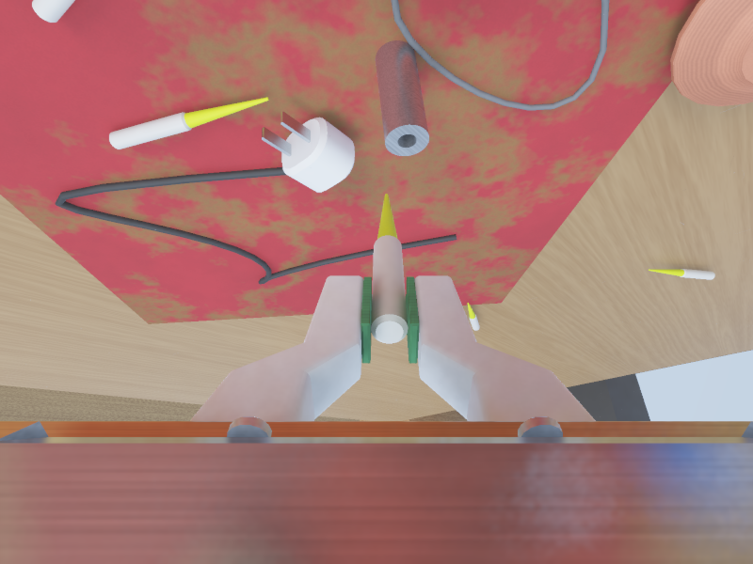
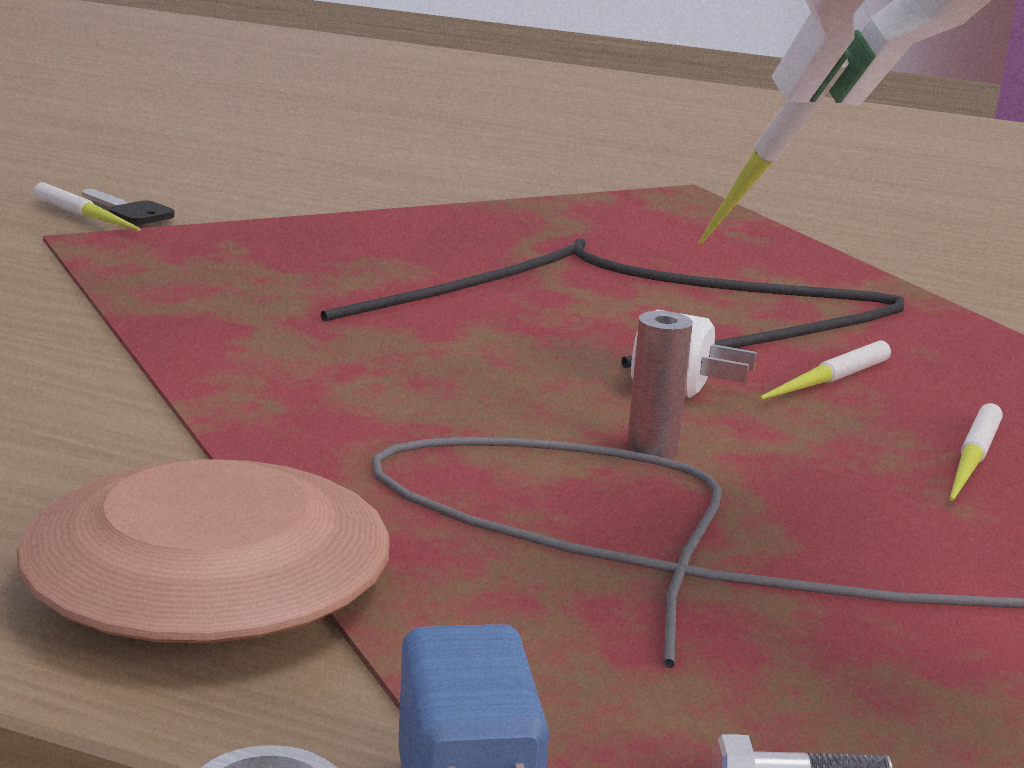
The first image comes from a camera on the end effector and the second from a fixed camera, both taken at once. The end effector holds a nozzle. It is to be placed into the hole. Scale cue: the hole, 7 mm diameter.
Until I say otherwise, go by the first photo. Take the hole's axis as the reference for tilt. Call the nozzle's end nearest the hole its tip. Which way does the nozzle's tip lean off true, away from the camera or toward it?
Away

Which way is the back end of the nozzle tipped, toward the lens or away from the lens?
Toward the lens

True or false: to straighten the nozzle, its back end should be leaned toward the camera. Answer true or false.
false

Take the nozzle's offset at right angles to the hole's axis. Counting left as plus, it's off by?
10 mm

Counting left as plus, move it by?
-10 mm

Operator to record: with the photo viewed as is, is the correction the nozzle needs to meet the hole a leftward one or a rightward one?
Rightward

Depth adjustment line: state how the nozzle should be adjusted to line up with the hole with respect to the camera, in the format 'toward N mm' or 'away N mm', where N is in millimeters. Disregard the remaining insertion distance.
away 1 mm

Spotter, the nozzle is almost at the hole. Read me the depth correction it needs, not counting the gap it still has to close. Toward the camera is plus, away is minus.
-1 mm
